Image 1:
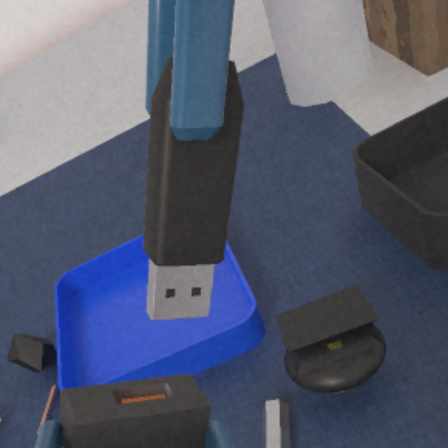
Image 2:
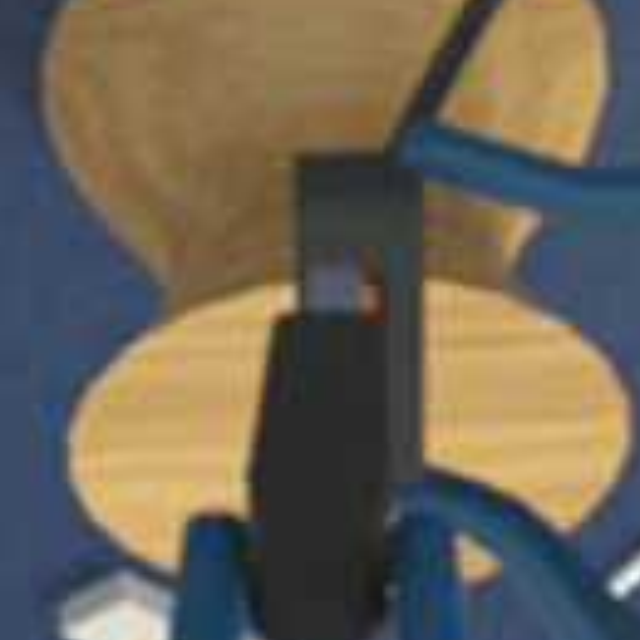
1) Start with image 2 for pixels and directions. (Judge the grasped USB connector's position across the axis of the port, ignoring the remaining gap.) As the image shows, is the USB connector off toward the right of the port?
No

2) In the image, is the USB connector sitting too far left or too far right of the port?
Left

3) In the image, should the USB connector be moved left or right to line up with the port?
Right

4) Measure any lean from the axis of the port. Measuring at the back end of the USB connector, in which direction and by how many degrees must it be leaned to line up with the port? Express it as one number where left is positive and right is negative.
-3°

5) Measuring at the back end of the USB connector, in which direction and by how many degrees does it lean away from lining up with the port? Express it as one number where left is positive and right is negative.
+3°

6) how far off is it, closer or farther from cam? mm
closer, 7.3 mm

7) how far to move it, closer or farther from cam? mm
farther, 7.3 mm
